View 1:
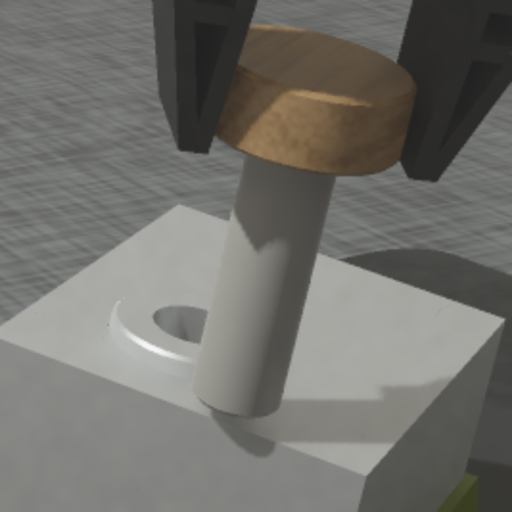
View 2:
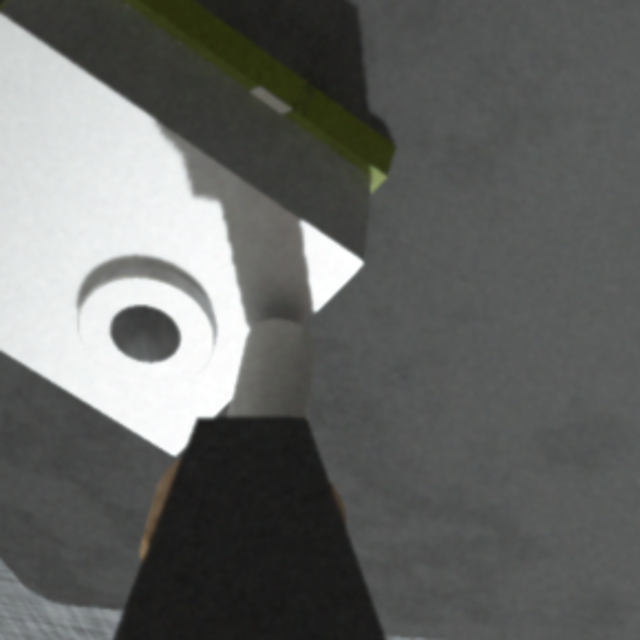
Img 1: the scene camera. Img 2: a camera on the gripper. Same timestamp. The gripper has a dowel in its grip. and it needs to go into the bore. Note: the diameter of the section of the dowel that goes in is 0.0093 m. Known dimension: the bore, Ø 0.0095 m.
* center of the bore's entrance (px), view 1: x=196, y=325
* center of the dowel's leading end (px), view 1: x=234, y=399
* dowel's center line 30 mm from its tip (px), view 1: x=300, y=126
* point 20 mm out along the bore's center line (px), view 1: x=236, y=153
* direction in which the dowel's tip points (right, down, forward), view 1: [-0.23, 0.94, 0.26]
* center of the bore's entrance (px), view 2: x=145, y=334
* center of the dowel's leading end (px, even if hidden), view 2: x=280, y=345
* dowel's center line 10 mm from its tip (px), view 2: x=271, y=396
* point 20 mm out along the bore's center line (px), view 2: x=109, y=440
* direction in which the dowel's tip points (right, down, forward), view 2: [0.12, -0.54, 0.83]
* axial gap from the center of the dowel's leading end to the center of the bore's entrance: 0 mm
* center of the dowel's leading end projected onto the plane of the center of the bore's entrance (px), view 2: x=280, y=345
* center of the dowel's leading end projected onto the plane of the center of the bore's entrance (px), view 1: x=234, y=400

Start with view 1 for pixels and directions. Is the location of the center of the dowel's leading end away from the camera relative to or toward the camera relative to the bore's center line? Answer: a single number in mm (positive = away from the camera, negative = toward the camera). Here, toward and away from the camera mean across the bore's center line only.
-17

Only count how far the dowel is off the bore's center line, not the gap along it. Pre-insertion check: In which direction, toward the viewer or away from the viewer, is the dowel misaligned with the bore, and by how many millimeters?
Toward the viewer, 17 mm

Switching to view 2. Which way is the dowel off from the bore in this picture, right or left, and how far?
Right, 17 mm

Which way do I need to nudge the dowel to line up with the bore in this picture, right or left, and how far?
Left, 17 mm
